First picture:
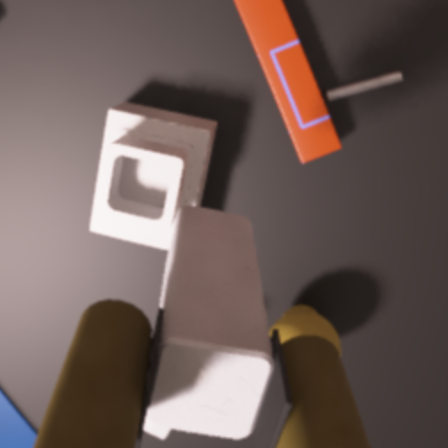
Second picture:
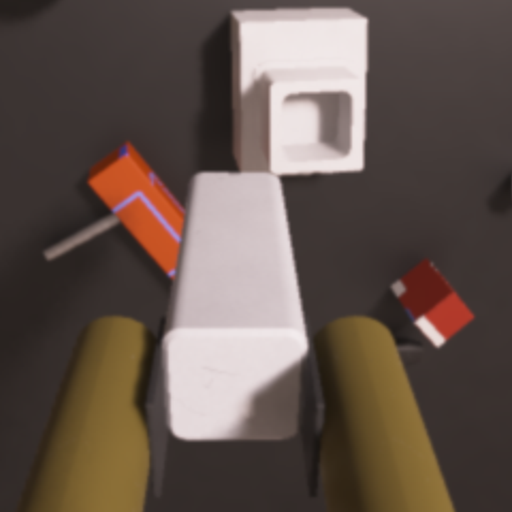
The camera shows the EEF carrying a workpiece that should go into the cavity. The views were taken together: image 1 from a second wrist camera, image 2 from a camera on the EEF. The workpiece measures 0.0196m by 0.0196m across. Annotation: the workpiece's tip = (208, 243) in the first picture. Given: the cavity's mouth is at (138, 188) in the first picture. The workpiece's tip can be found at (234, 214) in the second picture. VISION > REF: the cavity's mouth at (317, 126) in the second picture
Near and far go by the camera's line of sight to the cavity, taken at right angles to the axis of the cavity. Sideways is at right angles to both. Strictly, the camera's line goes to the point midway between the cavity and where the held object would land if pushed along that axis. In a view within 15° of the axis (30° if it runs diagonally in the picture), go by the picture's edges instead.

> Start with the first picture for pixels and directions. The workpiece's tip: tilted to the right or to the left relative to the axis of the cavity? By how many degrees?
7° left
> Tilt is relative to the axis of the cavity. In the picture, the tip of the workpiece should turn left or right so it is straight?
right
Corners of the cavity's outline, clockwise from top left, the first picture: (114, 152), (173, 166), (162, 222), (105, 209)
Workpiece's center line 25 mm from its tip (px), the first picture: (208, 286)
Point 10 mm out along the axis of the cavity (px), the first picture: (131, 196)
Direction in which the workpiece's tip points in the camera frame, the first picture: [0.00, -0.22, 0.98]
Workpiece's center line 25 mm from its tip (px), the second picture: (234, 264)
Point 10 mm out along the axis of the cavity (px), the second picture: (325, 137)
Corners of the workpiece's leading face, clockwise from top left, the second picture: (192, 175), (276, 175), (274, 250), (194, 250)
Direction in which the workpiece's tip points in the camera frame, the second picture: [0.00, -0.22, 0.98]
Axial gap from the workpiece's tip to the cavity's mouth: 4.60 cm
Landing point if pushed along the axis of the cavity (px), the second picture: (214, 145)
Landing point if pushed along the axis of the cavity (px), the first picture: (224, 196)
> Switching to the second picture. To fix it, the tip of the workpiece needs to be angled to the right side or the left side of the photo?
It needs to be angled to the left side.
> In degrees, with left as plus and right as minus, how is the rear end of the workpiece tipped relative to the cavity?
+5°
